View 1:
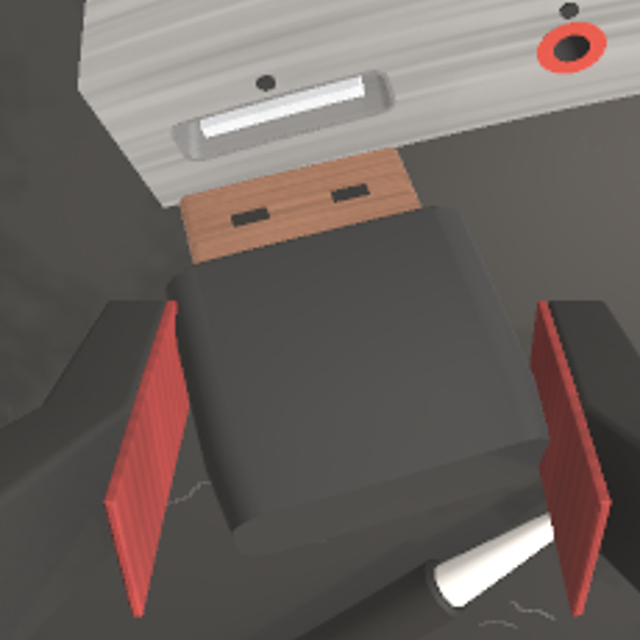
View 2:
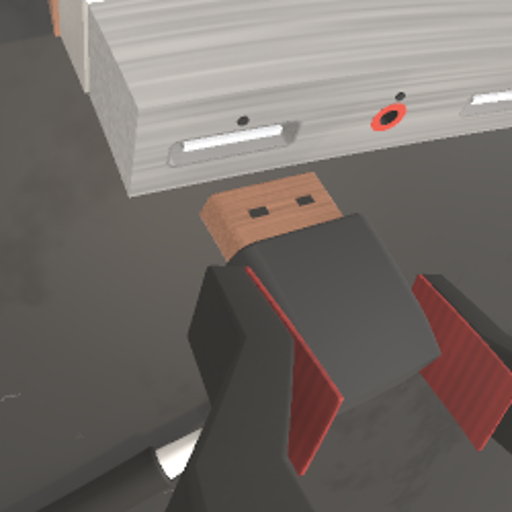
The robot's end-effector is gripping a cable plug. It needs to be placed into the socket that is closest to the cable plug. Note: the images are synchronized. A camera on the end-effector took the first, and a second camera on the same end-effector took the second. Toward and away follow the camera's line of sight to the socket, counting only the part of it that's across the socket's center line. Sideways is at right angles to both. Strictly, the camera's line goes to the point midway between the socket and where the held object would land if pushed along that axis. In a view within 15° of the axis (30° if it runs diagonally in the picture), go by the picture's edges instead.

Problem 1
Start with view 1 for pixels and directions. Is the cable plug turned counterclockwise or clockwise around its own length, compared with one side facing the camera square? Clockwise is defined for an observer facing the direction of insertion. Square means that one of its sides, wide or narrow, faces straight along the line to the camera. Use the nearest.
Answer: clockwise
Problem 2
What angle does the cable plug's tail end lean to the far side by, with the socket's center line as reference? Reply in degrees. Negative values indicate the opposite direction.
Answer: -2.2
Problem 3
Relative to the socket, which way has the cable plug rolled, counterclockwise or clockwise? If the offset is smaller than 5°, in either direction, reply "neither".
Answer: clockwise
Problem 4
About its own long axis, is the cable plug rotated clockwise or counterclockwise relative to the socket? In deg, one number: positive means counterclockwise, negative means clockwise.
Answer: -13.3
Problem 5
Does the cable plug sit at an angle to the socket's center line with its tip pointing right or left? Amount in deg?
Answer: 9.2° left
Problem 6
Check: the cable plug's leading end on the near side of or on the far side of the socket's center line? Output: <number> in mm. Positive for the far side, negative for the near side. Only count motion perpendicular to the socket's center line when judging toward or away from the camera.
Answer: 0
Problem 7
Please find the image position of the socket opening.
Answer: [282, 116]
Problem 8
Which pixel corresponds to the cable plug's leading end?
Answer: [290, 186]
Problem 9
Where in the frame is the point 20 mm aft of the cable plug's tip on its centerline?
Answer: [344, 348]
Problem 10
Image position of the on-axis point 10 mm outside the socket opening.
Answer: [290, 188]
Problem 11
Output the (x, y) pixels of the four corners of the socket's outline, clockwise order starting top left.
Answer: [171, 128], [381, 70], [393, 107], [192, 161]
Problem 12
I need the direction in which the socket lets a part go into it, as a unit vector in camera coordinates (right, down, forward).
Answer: [-0.13, -0.89, 0.43]
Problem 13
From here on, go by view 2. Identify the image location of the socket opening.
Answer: [235, 143]
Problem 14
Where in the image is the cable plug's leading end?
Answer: [258, 191]
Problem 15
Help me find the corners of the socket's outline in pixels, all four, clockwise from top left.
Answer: [172, 143], [301, 120], [292, 143], [168, 167]
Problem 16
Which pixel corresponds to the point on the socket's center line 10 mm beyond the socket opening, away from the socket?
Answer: [259, 193]
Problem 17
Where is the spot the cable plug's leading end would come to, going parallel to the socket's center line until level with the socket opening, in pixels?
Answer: [235, 143]
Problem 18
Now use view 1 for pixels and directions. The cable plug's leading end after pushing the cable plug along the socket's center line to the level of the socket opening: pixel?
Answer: [282, 116]
